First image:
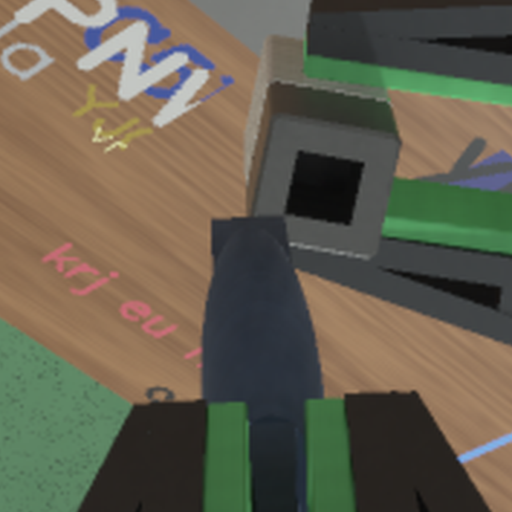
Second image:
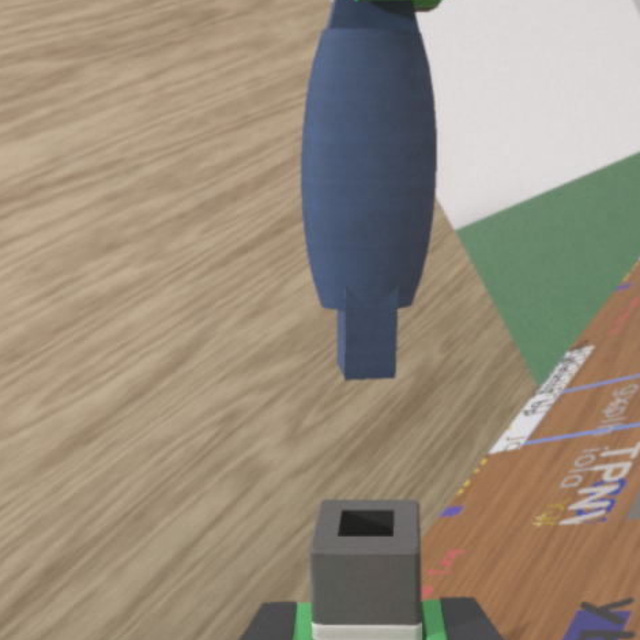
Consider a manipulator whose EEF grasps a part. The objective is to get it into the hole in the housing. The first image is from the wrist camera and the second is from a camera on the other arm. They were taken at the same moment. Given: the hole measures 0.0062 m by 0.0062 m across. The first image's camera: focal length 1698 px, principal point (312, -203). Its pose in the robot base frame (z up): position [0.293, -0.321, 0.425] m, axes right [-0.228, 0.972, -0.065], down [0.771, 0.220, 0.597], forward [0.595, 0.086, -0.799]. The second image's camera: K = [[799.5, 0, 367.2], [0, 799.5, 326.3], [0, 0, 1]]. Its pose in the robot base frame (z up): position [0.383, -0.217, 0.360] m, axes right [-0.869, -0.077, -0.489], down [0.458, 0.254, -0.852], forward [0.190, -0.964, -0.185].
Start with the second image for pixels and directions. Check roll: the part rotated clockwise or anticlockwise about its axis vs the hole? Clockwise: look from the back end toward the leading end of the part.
anticlockwise
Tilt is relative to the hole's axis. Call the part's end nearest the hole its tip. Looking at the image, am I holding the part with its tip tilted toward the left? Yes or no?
Yes
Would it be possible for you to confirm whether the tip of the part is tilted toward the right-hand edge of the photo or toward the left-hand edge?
It is tilted toward the left-hand edge.
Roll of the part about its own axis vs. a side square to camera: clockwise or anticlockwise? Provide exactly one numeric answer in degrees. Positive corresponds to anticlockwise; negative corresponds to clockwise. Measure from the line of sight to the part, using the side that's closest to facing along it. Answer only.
11
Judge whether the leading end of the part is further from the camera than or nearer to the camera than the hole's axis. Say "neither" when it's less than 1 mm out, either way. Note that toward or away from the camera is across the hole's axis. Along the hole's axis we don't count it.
further
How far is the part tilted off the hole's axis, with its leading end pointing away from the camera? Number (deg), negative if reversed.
1
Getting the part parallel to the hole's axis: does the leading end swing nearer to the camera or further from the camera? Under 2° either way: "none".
none
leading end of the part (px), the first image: (248, 250)
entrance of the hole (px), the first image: (324, 188)
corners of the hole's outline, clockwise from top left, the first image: (297, 150), (364, 162), (350, 226), (283, 214)
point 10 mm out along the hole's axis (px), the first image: (330, 235)
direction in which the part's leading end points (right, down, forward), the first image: [-0.07, -0.13, 0.99]
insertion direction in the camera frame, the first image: [-0.05, -0.17, 0.98]
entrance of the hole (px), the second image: (366, 522)
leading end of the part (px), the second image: (365, 371)
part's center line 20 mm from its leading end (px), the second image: (369, 199)
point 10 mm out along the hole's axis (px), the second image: (364, 440)
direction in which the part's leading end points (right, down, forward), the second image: [-0.02, 0.96, 0.27]
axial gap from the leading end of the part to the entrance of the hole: 16 mm
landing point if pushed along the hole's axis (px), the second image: (368, 494)
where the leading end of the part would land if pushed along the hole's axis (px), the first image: (246, 175)
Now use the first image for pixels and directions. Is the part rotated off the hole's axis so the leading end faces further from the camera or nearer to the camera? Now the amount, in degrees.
further, 2°
